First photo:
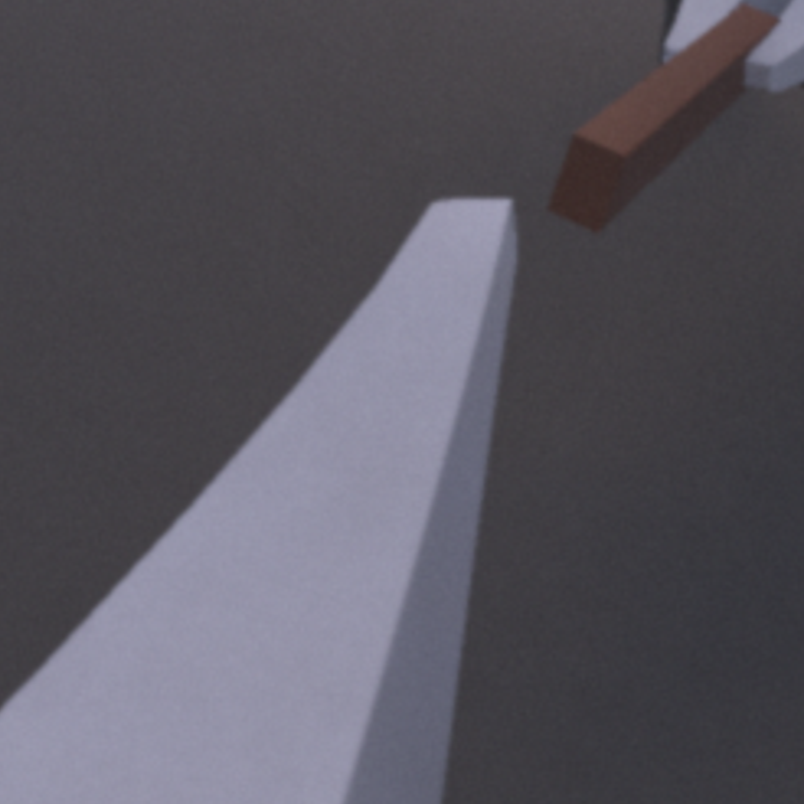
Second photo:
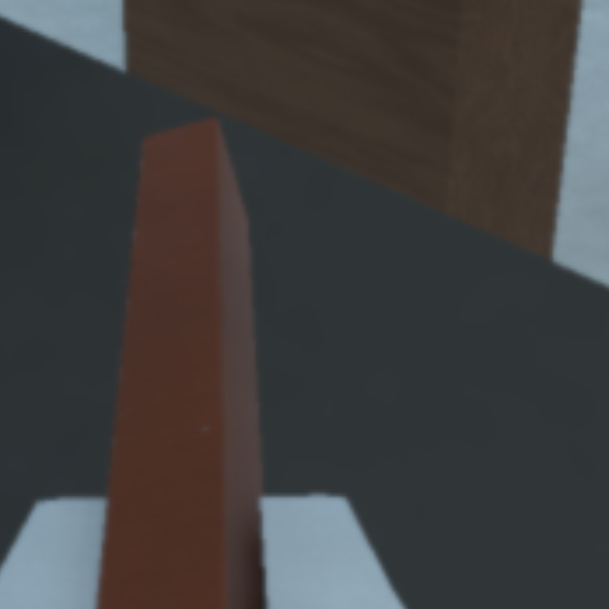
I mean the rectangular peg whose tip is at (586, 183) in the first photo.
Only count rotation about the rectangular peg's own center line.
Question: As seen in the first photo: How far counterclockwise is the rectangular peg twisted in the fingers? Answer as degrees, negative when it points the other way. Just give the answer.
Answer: -15

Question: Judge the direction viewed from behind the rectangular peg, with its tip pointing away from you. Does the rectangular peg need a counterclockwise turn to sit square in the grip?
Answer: no
